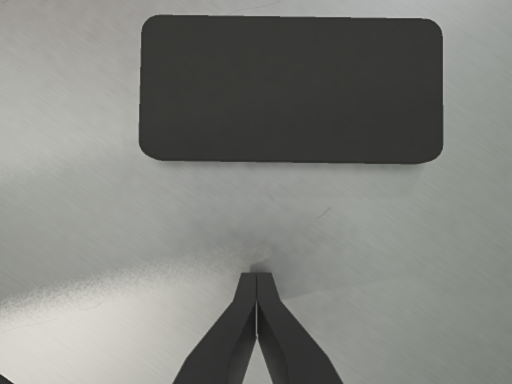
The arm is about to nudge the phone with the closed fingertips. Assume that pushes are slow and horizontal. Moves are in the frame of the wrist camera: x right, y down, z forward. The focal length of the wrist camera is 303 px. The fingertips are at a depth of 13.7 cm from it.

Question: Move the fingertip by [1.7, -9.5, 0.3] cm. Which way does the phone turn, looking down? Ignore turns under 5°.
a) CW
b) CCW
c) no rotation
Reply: c
